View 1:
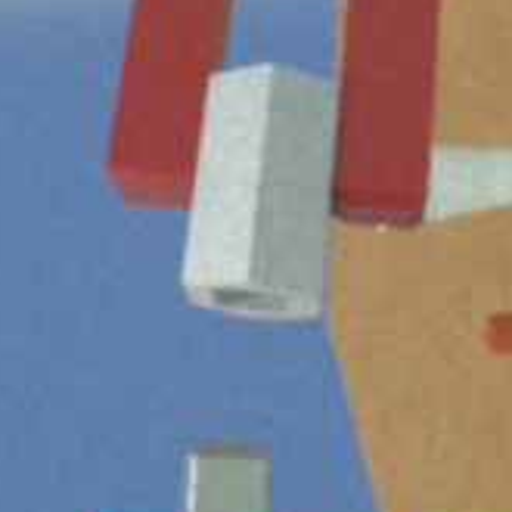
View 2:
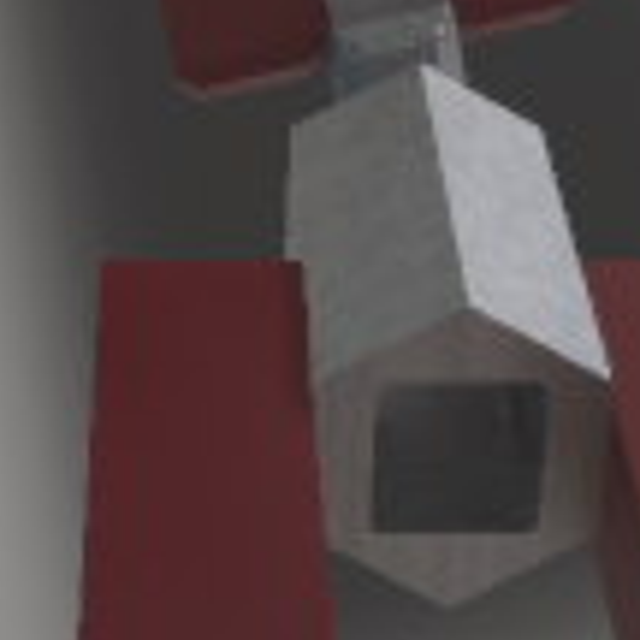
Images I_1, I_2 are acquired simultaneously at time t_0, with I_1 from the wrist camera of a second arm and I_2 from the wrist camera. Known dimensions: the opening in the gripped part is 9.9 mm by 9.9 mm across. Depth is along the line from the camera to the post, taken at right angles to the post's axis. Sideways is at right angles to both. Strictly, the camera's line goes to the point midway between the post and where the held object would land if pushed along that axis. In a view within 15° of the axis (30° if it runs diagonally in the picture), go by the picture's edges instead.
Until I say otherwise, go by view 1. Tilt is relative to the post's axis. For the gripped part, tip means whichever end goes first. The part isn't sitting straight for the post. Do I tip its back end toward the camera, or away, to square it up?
Toward

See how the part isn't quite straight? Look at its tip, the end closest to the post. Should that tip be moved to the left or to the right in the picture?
Right

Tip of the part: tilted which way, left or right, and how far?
4° to the left

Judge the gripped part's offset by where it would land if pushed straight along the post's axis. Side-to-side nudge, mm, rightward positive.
-2.4 mm

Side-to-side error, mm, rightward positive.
2.4 mm
